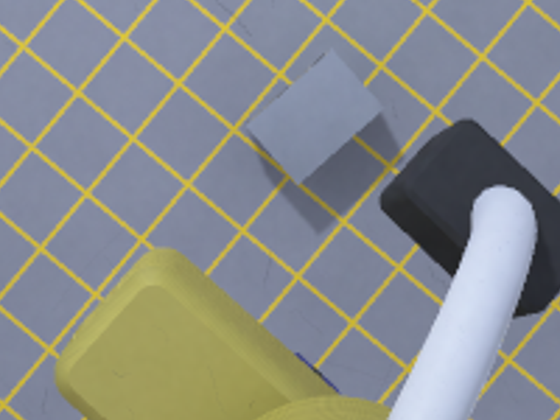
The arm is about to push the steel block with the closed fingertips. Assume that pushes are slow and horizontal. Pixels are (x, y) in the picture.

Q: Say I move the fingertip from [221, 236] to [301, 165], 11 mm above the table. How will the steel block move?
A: It slides, and turns counterclockwise by about 10° (seen from above).
